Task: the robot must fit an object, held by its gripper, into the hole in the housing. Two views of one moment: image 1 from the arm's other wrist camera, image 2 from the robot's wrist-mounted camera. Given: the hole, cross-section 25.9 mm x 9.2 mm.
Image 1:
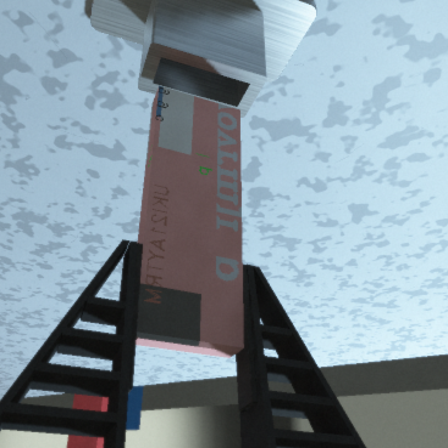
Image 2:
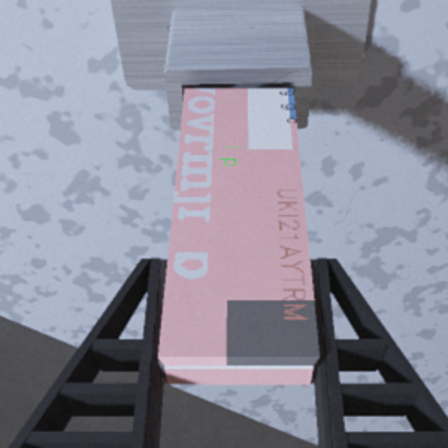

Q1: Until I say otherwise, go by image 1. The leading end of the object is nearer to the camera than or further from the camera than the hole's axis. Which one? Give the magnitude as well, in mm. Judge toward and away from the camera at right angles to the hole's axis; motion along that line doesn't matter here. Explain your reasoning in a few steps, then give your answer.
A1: Image 1: tip at [196, 104], hole at [201, 83]
Image 2: tip at [238, 100], hole at [238, 100]
Let g be the gap along the axis, d the offset away from image 1's camera, and s the offset to the right in image 1
s ≈ -1.1 mm
In image 1 it looks 5.7 mm out along the axis: 0.66 g + 0.75 d = 5.7
In image 2 it looks 0.0 mm out along the axis: 0.56 g - 0.78 d + 0.26 s = 0.0
Solving: g = 5.0 mm, d = 3.2 mm
Answer: 3.2 mm further
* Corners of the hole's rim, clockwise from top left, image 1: [161, 57], [250, 83], [237, 107], [152, 83]
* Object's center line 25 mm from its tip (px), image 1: [193, 175]
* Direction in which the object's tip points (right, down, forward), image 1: [0.04, -0.88, 0.47]
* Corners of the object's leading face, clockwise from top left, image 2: [189, 90], [288, 90], [287, 110], [190, 110]
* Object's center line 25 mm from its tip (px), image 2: [238, 174]
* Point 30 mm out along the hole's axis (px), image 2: [238, 186]
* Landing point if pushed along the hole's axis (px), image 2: [238, 88]
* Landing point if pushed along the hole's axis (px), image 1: [196, 92]
